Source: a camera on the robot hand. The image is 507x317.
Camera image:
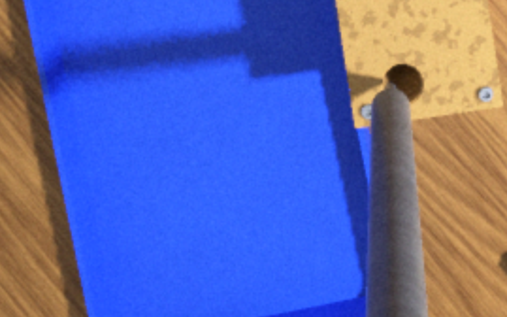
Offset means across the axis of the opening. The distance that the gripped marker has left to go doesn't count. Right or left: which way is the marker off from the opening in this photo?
It's off to the left.
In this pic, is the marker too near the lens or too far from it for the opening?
Too near
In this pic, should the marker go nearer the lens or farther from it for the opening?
Farther
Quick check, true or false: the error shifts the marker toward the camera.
True
